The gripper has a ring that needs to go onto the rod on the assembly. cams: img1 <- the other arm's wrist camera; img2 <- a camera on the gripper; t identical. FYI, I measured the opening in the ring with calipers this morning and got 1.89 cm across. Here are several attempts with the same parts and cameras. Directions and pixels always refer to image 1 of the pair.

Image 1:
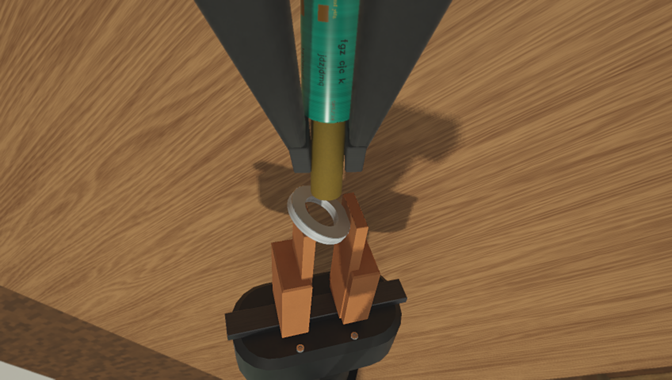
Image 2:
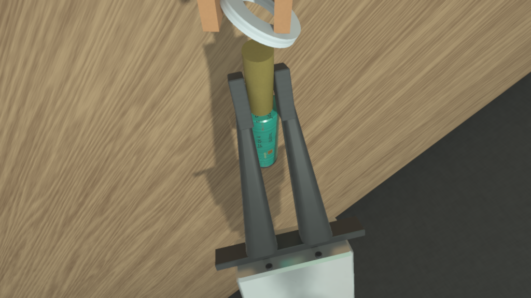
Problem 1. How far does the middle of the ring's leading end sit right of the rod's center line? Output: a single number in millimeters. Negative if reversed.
-1.7
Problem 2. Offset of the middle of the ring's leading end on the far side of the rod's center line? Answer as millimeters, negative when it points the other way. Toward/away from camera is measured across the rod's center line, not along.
2.3
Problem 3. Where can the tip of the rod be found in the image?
x=326, y=190
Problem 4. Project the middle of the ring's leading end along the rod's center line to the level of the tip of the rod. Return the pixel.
x=322, y=187
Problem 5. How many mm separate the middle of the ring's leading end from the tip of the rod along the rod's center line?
14.2 mm

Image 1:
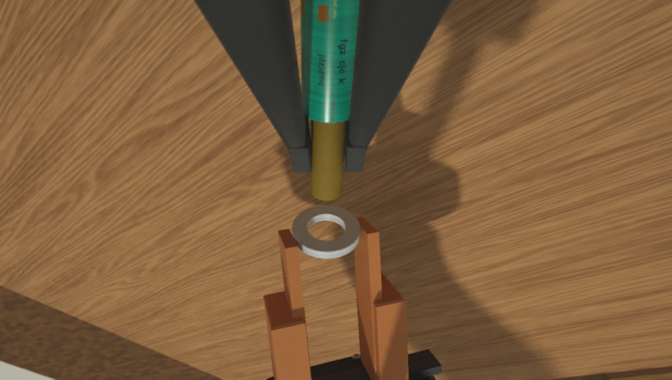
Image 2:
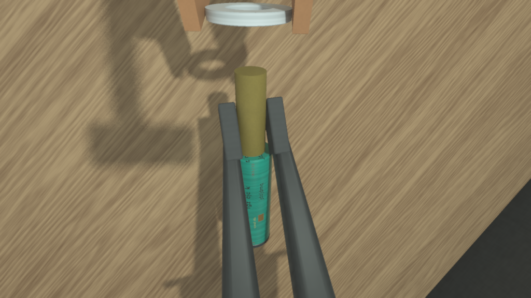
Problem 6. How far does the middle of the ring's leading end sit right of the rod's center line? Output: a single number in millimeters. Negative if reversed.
0.6
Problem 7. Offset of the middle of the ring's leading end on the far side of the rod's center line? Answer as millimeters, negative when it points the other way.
-1.6
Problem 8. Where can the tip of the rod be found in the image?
x=326, y=190
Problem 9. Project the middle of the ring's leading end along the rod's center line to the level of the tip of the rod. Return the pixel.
x=327, y=193
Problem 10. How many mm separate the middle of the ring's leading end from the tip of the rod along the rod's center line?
21.0 mm

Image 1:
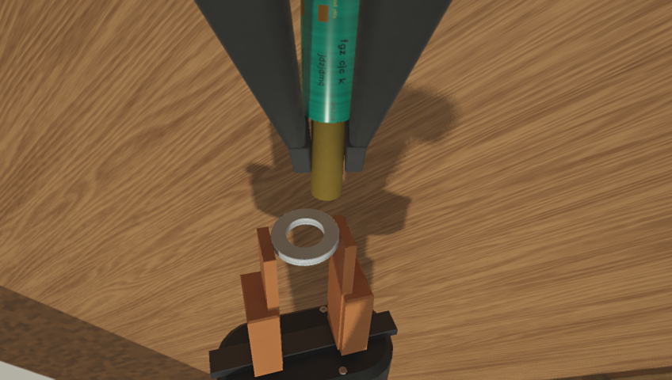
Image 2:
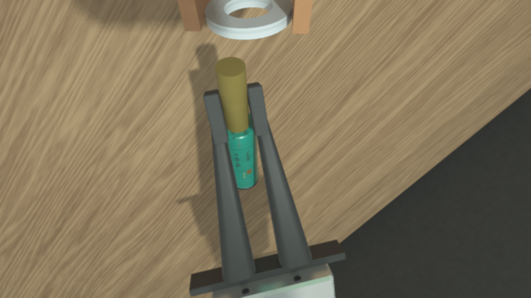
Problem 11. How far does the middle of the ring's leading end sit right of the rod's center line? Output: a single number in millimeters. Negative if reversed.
-9.8
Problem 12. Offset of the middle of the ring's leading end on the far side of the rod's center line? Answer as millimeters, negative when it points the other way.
-2.5
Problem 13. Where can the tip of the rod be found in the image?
x=326, y=190
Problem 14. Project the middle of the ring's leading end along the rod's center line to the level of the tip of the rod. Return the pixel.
x=304, y=193
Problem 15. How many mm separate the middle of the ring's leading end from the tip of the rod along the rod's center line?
24.1 mm

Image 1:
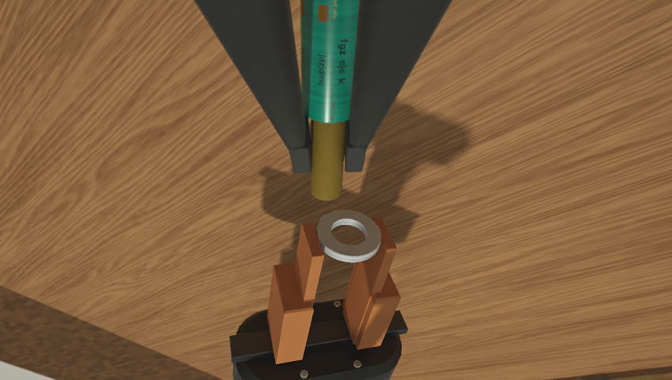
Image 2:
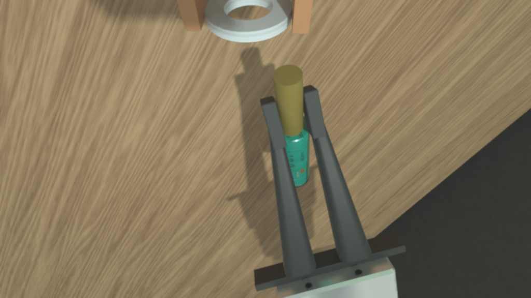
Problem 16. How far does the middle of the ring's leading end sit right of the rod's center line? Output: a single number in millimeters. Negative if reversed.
12.2
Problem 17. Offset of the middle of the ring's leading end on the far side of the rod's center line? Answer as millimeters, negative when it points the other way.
5.7
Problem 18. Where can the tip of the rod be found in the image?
x=326, y=190
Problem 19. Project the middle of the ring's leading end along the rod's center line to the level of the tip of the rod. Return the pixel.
x=353, y=184
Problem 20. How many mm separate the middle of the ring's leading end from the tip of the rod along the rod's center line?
30.1 mm
